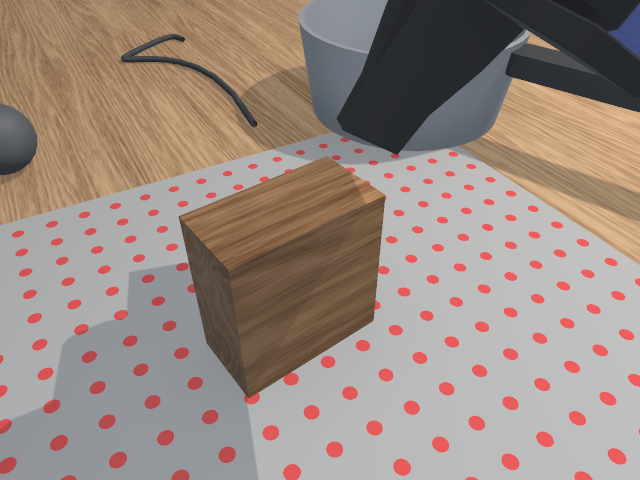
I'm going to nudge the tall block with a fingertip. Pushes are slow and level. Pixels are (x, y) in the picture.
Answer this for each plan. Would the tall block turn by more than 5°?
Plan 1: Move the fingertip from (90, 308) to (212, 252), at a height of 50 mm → Yes
